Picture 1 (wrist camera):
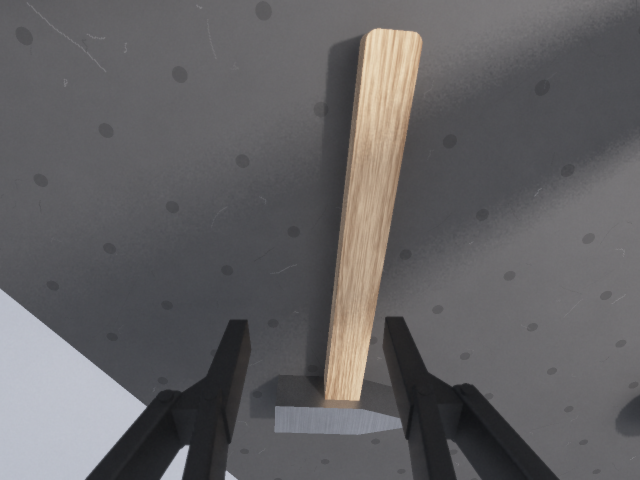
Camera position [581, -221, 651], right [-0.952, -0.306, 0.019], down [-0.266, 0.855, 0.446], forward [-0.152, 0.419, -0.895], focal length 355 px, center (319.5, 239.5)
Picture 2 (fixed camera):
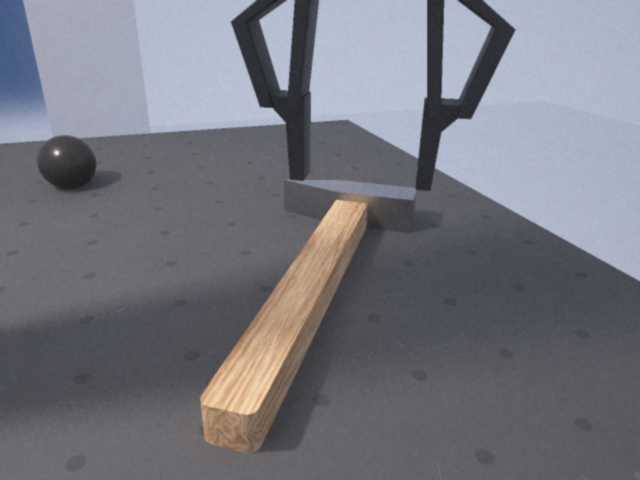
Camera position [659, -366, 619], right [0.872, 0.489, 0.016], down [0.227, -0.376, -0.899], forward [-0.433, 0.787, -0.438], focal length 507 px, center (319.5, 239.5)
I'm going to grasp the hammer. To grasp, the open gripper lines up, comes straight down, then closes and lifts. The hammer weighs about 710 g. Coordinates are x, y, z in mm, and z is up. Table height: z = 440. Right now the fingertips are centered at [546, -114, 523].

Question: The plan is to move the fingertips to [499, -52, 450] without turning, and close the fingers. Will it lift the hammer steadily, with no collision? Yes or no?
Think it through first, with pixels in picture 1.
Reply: Open fingertips: [309, 343] and [393, 342]
Their height above the table: 10 mm
Way in: clear.
The fingers overlap it by 12 mm from their tips.
Width at the pads: 28 mm
Once gripped, the pads press on it about 5° from head-on.
Weight: about 710 g
Center of mass: [337, 389], 44 mm horizontally from the middle of where it's gripped
That's more twist than the pads can resist.
Answer: No

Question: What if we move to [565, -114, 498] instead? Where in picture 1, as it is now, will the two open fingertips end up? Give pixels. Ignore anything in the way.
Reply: [221, 293] and [341, 291]

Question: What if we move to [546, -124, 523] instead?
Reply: [254, 319] and [391, 316]
